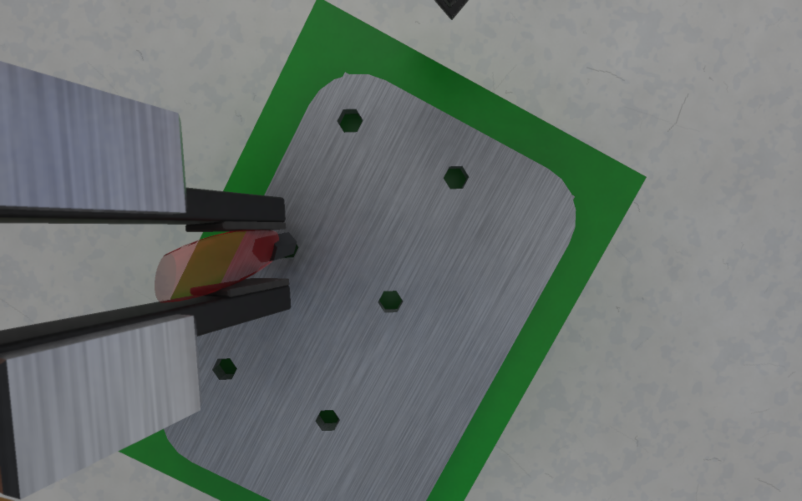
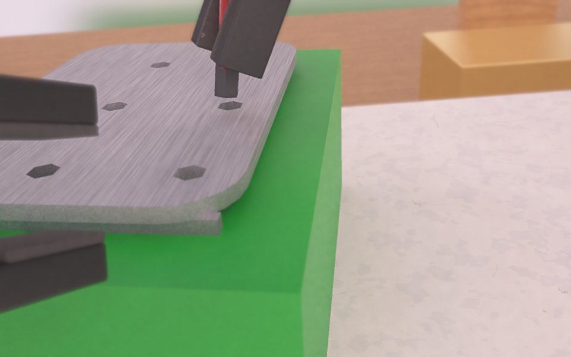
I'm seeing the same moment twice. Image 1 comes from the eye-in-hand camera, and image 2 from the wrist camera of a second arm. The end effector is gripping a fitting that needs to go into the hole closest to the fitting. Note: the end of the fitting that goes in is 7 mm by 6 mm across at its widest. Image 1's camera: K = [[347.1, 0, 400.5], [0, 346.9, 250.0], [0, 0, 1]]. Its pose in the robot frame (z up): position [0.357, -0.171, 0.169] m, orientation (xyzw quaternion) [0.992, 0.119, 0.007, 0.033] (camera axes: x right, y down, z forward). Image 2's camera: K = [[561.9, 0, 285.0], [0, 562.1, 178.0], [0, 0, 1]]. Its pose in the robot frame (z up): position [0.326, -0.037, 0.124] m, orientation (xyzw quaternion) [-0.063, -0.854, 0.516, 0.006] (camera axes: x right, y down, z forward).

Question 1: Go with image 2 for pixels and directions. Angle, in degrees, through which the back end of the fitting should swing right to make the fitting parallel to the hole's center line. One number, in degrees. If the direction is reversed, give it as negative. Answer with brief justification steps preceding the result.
Tip at [226, 95]
10 mm back along its center line: [227, 58]
If it were straight, that would be at [222, 59]
The difference has a component of 5.8 px right
At about 3.82 px/mm, that's 5.8 / 3.82 = 1.5 mm
Its back end leans asin(1.5 / 10) = 9° that way, so its tip points left
Answer: -9
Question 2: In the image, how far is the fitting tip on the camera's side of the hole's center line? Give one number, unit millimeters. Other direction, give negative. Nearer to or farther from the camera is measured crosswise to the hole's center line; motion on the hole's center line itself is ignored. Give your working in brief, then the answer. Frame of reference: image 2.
Image 2: tip at [226, 95], hole at [230, 105]
Image 1: tip at [285, 243], hole at [285, 247]
Let g be the gap along the axis, d the offset away from image 2's camera, and s the offset to the right in image 2
s ≈ -0.8 mm
In image 2 it looks 2.7 mm out along the axis: 0.94 g + 0.34 d = 2.7
In image 1 it looks -1.1 mm across the axis (down is positive): 0.92 d - 0.4 s = -1.1
Solving: g = 3.4 mm, d = -1.5 mm
Answer: 1.5
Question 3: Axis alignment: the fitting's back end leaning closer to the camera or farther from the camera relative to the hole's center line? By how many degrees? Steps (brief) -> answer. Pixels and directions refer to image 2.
Tip at [226, 95]
10 mm back along its center line: [227, 58]
If it were straight, that would be at [222, 59]
The difference has a component of 1.4 px farther from the camera
At about 1.03 px/mm, that's 1.4 / 1.03 = 1.4 mm
Its back end leans asin(1.4 / 10) = 8° that way, so its tip points closer to the camera
Answer: 8° farther
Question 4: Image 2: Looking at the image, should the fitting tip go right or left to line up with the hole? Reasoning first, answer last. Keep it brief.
Tip at [226, 95], hole at [230, 105]
Gap along the axis ≈ 3.5 mm
Pushed straight in, it lands at [227, 107]
Its miss has a component of 3.1 px left
Scale that way ≈ 3.66 px/mm
Offset = 3.1 / 3.66 = 0.8 mm
Answer: Right
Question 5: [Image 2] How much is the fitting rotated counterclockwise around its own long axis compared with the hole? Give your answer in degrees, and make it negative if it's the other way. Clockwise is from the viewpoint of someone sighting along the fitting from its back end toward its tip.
8
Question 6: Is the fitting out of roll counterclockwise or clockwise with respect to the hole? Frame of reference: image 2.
Counterclockwise
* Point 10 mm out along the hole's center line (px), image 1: [273, 250]
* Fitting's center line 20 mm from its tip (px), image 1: [240, 256]
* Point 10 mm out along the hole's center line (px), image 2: [226, 70]
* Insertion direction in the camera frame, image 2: [0.05, 0.88, 0.47]
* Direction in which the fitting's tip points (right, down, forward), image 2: [-0.08, 0.94, 0.33]
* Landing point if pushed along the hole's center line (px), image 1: [289, 243]
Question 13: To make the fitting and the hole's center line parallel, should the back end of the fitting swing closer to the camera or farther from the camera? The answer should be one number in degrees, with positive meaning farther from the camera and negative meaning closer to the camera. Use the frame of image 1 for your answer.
-11
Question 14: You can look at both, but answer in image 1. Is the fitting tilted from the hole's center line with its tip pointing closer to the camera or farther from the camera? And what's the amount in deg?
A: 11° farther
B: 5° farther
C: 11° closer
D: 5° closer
C
